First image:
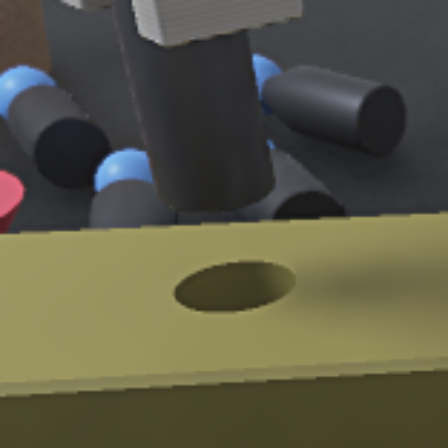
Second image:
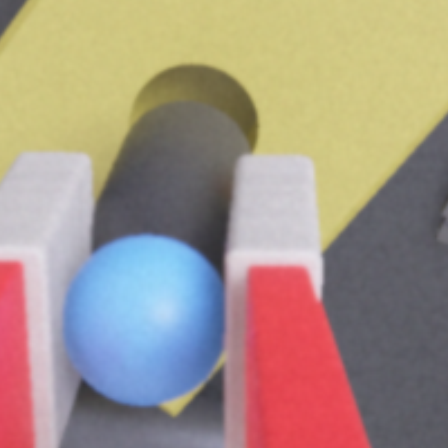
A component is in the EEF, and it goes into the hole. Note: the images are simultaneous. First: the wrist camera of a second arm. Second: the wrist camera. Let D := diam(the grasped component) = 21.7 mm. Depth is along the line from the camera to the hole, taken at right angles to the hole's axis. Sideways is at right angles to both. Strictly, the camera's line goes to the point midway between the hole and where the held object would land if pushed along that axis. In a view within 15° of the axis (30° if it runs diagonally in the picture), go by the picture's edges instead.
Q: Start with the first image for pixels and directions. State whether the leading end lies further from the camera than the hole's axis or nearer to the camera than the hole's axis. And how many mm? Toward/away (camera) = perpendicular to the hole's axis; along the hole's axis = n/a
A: 0.2 mm further
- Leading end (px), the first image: (217, 191)
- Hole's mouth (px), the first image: (235, 286)
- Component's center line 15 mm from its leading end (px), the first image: (200, 114)
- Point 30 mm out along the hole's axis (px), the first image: (204, 139)
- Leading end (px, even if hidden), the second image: (185, 164)
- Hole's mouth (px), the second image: (193, 127)
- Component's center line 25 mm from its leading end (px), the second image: (171, 219)
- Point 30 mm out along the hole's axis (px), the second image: (180, 183)
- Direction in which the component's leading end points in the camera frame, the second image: [0.06, -0.35, 0.94]
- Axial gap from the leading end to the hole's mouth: 19.8 mm
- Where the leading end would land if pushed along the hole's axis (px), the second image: (193, 129)
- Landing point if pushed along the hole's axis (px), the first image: (237, 285)
